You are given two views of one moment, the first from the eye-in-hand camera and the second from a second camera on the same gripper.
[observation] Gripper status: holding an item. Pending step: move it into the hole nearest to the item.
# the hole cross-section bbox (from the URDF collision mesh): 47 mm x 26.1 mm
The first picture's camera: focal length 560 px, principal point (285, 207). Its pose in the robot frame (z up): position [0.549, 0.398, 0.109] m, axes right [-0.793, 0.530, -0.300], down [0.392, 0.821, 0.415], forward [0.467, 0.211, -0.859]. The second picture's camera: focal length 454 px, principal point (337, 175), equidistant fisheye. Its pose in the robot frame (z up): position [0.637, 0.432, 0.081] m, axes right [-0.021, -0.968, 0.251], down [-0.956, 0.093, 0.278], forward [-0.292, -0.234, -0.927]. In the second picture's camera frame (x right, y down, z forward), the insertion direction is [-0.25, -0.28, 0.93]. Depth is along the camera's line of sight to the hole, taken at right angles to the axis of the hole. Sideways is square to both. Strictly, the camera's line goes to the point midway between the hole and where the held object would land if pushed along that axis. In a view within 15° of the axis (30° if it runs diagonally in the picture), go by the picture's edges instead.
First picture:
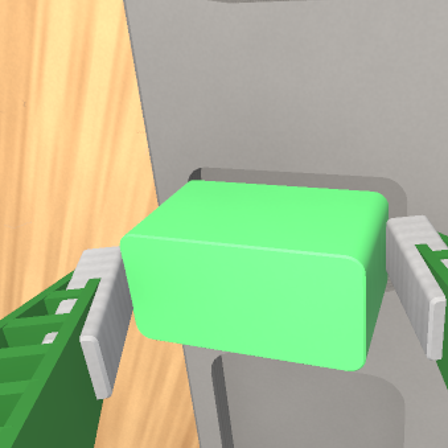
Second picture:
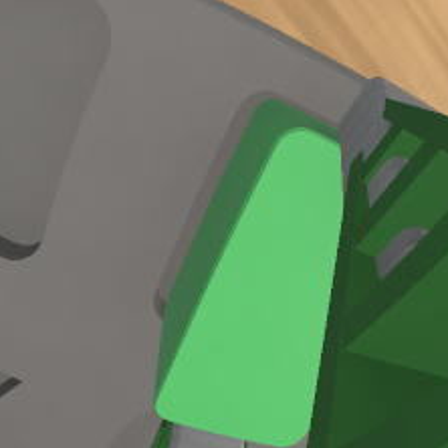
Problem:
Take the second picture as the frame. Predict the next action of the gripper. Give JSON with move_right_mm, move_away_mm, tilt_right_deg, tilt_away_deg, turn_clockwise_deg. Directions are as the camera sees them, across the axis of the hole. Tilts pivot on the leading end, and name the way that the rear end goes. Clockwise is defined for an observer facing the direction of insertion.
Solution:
{"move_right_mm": -0.9, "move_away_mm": 0.8, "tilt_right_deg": 0, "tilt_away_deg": 0, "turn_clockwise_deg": 0}
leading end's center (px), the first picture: (283, 234)
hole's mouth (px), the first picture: (293, 229)
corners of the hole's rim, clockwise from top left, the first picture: (184, 166), (408, 178), (404, 295), (199, 271)
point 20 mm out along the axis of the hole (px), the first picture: (261, 279)
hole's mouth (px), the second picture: (260, 236)
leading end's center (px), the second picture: (265, 237)
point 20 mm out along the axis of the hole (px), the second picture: (274, 295)
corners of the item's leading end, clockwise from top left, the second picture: (263, 92), (381, 152), (271, 351), (160, 315)
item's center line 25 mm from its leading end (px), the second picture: (289, 321)
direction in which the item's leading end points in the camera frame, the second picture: [-0.25, -0.28, 0.93]
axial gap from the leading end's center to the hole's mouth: 2.8 mm
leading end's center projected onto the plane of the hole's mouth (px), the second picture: (264, 231)
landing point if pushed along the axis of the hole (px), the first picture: (287, 228)
